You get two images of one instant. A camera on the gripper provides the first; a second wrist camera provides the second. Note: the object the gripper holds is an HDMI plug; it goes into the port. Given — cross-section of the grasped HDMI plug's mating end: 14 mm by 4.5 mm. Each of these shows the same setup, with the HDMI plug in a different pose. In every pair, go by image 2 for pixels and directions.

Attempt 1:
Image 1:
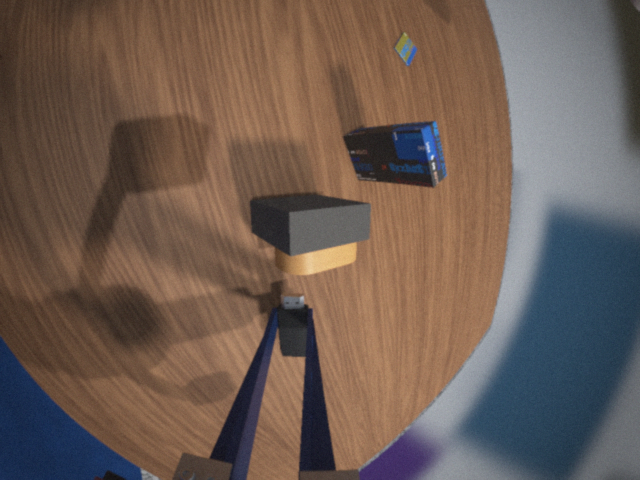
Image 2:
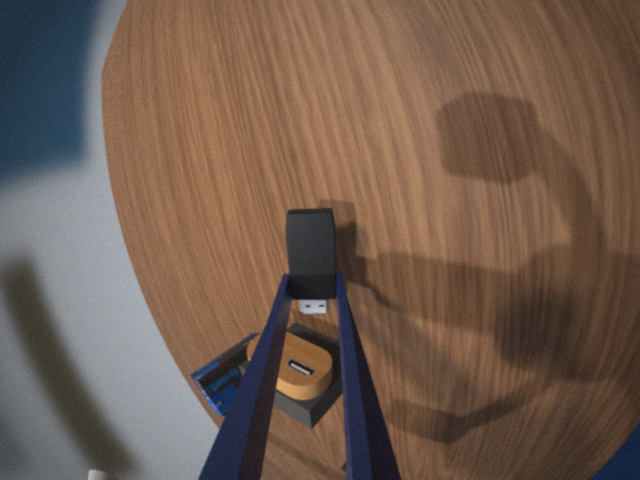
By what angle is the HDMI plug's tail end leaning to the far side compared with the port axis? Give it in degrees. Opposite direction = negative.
0
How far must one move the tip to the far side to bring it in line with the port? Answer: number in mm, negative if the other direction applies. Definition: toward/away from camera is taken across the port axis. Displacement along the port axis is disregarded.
-12.8
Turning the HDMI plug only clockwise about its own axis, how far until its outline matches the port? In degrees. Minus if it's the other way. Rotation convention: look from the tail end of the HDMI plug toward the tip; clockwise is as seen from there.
34
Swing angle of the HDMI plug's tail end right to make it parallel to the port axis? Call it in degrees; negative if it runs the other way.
0
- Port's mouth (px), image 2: x=300, y=367
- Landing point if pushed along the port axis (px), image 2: x=317, y=348
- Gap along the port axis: 24.8 mm

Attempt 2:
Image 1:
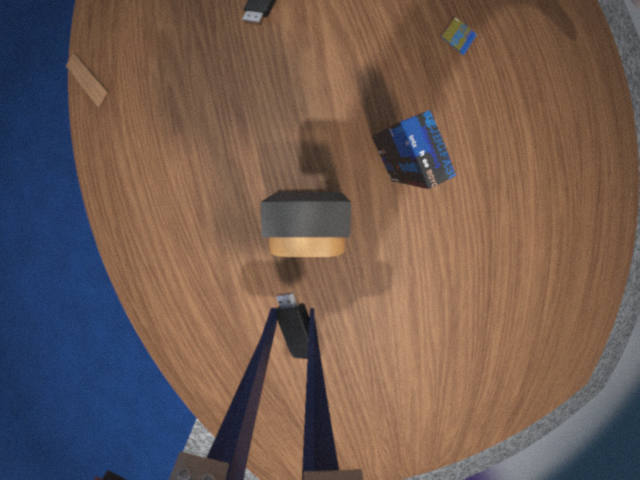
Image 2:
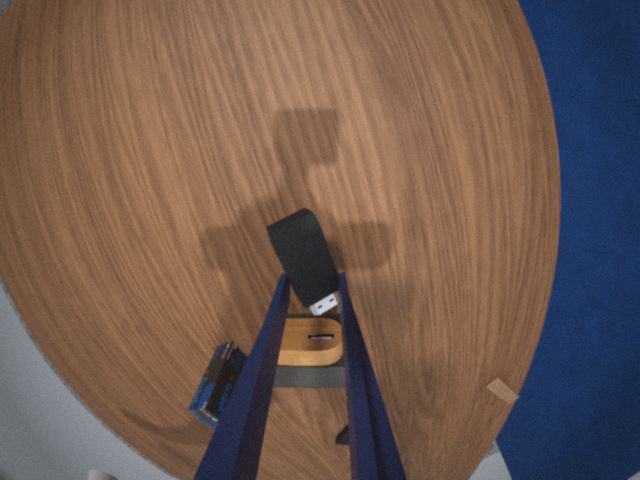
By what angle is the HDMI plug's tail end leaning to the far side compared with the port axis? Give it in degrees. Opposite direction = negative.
-8
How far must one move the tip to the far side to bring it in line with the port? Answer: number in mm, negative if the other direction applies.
7.8
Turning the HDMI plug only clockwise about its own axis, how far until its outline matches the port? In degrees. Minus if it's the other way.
25
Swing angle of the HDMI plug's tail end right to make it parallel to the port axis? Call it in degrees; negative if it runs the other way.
16
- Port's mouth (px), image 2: x=321, y=337
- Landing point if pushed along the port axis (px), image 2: x=327, y=346
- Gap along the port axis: 25.8 mm

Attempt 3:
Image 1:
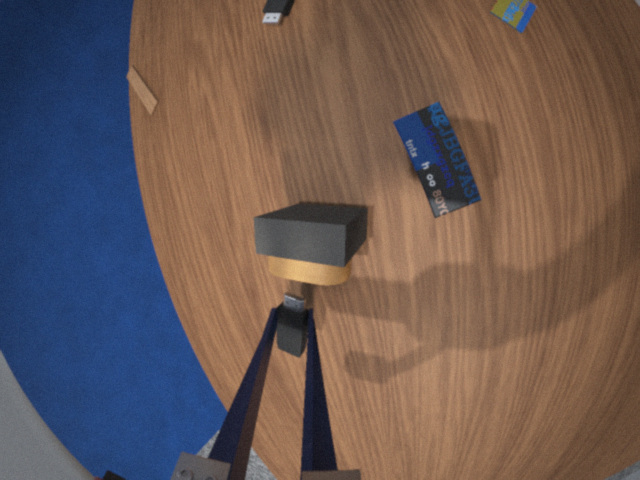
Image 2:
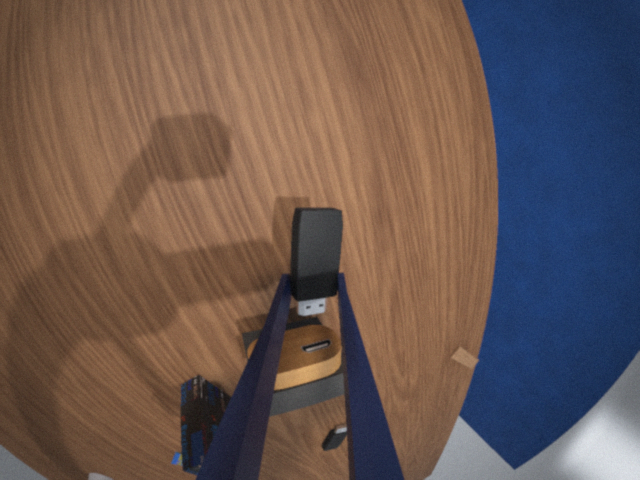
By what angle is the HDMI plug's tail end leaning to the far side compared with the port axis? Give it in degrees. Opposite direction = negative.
5
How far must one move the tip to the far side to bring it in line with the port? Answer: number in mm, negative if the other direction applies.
-3.3
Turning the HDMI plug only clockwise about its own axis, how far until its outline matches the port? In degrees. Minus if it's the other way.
3
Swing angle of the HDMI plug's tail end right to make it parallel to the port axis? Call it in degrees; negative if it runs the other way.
-6
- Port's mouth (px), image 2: x=317, y=346
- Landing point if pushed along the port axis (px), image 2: x=314, y=341
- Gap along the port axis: 19.0 mm
